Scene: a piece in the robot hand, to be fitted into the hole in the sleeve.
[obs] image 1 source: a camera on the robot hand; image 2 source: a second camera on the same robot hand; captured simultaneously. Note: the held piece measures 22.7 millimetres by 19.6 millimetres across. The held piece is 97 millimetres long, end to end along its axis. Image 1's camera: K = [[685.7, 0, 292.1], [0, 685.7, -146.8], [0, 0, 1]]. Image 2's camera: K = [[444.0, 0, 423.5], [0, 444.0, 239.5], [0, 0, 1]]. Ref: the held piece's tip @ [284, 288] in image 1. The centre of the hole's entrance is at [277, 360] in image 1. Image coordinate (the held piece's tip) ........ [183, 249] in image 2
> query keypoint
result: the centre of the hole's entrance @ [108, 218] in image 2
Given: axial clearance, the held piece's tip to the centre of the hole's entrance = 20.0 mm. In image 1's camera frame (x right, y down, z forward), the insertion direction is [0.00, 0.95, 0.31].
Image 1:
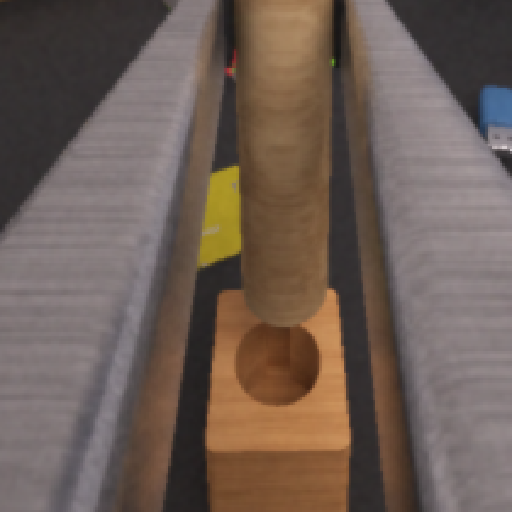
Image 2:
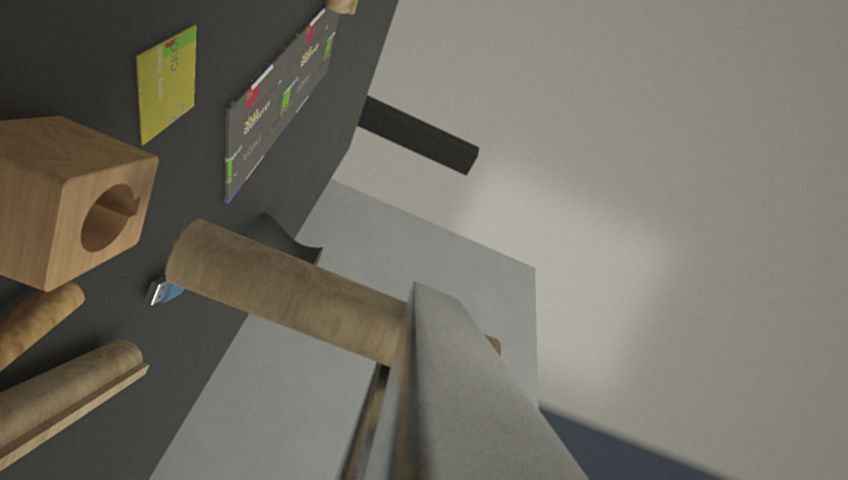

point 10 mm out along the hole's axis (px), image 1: [277, 329]
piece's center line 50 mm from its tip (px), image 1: [284, 108]
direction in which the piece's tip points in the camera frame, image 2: [-0.91, -0.39, -0.13]
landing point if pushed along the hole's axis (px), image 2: [112, 221]
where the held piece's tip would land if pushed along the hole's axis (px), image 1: [285, 351]
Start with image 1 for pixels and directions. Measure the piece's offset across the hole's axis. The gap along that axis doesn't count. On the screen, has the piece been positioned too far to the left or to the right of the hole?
It has been positioned too far to the right.
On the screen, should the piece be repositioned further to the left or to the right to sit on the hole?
It should be repositioned further to the left.
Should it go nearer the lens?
Yes
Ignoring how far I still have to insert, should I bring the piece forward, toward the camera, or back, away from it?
I should bring it forward.
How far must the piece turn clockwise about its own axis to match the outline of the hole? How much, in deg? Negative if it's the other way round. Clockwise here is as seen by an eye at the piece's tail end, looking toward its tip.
-1.2
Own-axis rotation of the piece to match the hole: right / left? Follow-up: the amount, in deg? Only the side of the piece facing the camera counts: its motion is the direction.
right, 1.2 deg
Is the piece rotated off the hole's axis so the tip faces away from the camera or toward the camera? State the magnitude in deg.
0.0 deg
